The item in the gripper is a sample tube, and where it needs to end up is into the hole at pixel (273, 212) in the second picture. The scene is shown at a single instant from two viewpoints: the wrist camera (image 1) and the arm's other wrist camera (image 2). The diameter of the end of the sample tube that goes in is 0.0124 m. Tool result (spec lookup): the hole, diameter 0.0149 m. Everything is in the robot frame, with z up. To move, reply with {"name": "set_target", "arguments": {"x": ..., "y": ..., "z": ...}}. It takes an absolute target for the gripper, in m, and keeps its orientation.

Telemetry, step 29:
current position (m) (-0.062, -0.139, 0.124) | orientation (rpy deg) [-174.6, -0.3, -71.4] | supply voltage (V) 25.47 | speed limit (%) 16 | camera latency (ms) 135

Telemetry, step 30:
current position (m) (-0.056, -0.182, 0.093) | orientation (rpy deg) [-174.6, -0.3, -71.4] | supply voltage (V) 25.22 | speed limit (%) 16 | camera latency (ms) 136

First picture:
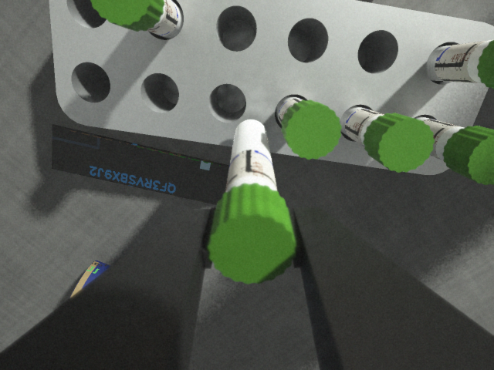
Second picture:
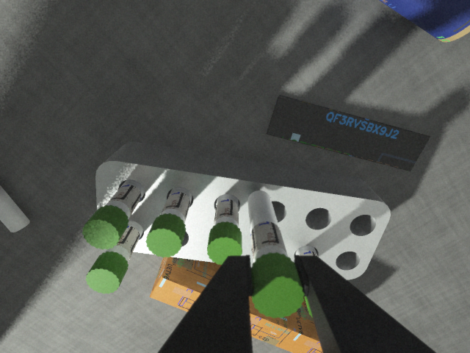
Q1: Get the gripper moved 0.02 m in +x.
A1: {"name": "set_target", "arguments": {"x": -0.036, "y": -0.182, "z": 0.093}}
